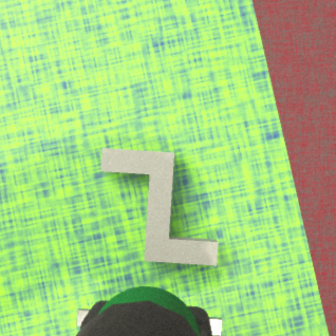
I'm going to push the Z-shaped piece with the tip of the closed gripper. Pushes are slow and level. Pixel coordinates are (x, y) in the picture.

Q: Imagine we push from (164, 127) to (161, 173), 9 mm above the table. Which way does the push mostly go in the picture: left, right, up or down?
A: down

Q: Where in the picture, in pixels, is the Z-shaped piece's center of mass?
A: (159, 206)

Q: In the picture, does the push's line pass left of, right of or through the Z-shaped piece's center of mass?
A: Through it

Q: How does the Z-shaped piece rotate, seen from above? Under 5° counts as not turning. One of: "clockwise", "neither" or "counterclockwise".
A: neither
